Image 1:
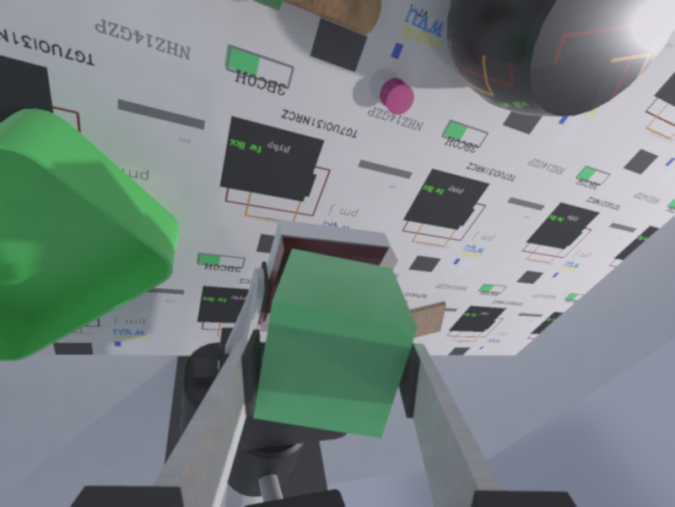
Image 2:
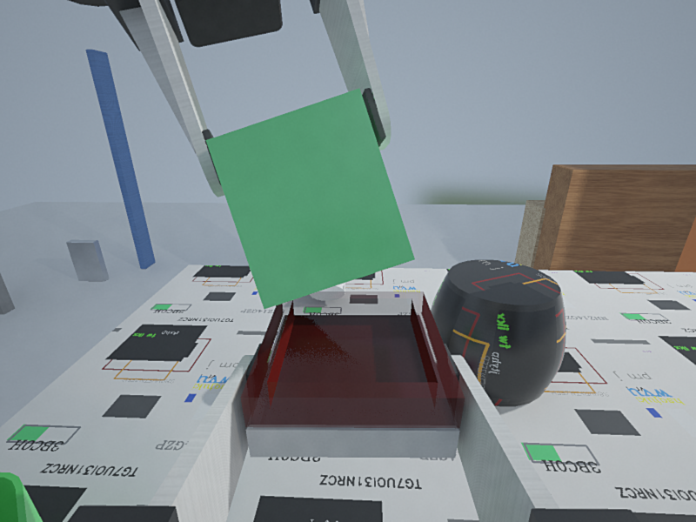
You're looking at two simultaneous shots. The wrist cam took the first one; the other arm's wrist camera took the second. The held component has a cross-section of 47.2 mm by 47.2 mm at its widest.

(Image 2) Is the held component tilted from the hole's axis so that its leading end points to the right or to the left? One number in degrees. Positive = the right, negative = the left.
17.9
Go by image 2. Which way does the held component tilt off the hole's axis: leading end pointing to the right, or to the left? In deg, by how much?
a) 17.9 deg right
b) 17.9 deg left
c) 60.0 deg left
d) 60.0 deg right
a
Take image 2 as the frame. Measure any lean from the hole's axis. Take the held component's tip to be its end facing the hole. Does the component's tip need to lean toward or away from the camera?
It needs to lean away from the camera.
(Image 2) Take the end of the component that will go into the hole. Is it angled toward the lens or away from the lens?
Toward the lens
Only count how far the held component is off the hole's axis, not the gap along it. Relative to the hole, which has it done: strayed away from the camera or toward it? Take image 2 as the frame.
away
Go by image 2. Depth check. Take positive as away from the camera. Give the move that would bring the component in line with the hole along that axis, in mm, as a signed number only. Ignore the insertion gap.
-12.4
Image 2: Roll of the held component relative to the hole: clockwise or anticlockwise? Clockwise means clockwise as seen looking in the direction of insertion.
Anticlockwise
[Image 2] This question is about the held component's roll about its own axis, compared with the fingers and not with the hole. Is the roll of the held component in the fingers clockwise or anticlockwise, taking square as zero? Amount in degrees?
10.5 deg clockwise
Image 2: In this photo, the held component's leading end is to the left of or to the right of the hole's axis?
Left
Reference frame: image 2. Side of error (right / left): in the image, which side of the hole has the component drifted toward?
Left
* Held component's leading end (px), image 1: (332, 303)
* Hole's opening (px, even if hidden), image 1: (326, 296)
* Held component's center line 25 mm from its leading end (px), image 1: (332, 331)
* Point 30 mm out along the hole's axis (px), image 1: (338, 344)
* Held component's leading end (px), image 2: (341, 277)
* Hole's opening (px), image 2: (352, 332)
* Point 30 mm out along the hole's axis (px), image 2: (352, 252)
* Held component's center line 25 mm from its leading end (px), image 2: (319, 211)
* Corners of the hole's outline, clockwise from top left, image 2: (293, 298), (411, 298), (438, 382), (267, 382)
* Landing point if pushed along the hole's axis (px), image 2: (341, 313)
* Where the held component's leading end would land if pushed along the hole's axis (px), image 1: (326, 280)
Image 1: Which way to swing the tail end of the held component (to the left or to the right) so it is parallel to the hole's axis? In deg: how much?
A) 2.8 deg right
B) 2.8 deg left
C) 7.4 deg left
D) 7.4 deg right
D
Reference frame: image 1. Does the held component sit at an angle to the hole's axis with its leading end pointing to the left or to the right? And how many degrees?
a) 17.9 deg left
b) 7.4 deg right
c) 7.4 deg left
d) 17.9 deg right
b
